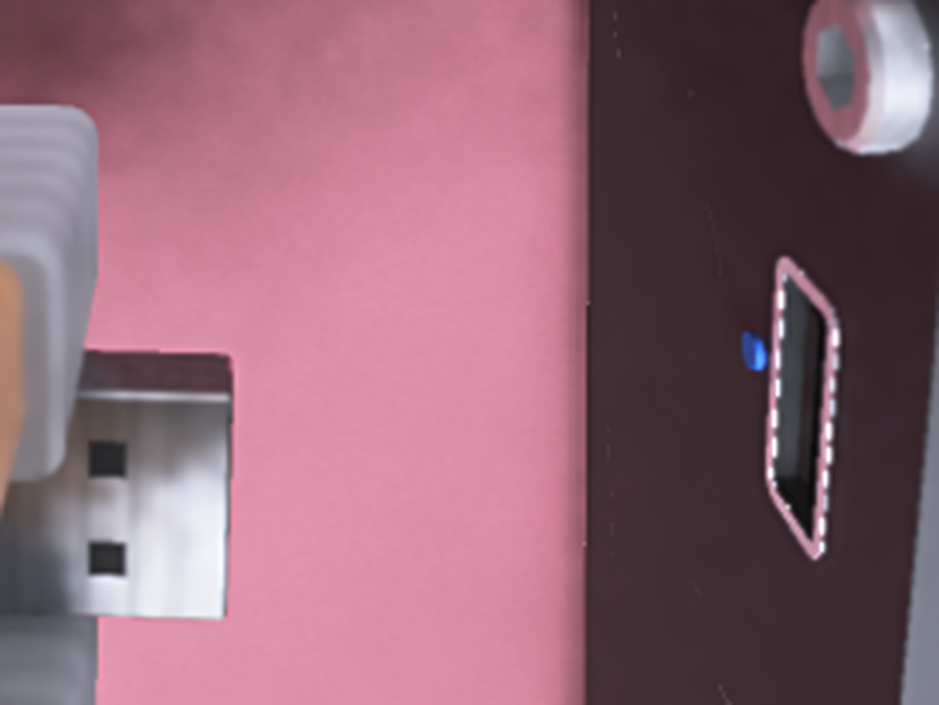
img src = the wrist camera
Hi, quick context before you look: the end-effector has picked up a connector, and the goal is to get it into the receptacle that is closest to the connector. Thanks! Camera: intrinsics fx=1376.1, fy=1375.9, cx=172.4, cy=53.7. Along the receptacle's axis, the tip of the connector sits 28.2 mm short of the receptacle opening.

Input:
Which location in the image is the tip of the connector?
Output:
x=229, y=486
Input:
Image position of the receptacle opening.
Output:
x=799, y=406
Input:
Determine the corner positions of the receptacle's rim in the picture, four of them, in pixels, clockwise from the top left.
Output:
x=784, y=268, x=830, y=319, x=814, y=547, x=772, y=483
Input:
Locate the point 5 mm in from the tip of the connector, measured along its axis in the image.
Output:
x=126, y=483
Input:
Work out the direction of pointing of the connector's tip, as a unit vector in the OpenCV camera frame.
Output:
[1.00, 0.02, -0.02]
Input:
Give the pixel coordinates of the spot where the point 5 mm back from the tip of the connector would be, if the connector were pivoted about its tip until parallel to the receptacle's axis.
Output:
x=126, y=493
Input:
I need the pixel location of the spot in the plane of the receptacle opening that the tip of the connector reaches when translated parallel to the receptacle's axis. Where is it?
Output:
x=824, y=445
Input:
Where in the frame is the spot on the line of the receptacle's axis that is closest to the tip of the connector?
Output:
x=227, y=446
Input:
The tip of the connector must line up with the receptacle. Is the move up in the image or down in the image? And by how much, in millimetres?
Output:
up, 1.9 mm
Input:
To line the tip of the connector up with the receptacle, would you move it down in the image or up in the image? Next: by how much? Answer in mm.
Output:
up, 1.9 mm
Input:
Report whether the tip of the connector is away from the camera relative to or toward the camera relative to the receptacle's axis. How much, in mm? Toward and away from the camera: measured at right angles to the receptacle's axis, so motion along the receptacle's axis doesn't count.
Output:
toward, 2.3 mm
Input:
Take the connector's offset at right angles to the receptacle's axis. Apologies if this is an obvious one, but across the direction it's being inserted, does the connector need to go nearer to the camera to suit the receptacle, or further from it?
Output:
further
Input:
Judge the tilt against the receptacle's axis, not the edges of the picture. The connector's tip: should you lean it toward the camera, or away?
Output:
toward
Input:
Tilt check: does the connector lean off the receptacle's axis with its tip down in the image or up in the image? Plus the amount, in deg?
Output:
down, 5.5 degrees
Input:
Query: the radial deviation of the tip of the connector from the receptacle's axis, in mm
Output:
2.9 mm
